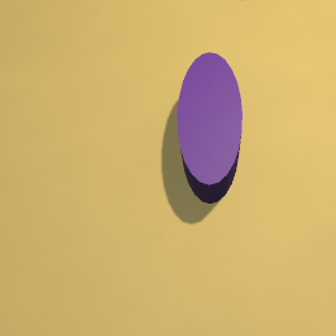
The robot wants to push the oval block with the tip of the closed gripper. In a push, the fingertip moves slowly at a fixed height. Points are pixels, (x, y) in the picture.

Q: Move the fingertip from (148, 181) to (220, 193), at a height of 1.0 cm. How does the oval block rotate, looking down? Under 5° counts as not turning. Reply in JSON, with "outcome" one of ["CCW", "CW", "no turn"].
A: {"outcome": "CCW"}
